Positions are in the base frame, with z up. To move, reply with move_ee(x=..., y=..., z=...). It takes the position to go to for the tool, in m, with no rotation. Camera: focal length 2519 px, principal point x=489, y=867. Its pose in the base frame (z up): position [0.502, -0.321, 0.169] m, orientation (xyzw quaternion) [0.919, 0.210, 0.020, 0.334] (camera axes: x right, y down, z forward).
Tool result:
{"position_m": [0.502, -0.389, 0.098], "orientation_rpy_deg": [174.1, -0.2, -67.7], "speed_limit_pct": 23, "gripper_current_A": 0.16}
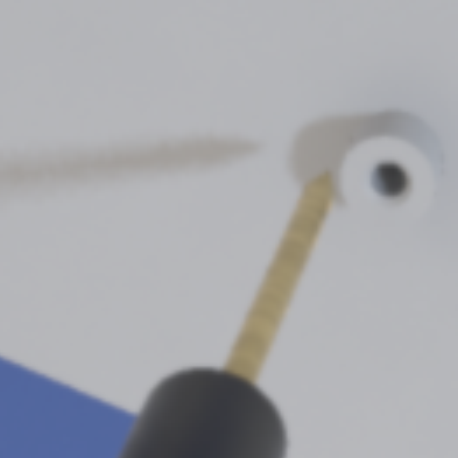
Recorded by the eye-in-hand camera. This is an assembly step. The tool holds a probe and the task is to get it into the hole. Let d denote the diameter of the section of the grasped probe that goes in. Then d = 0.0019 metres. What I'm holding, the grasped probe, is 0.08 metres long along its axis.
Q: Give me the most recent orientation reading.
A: [174.1, -0.2, -67.7]
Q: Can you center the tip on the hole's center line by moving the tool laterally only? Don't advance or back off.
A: move_ee(x=0.505, y=-0.389, z=0.098)
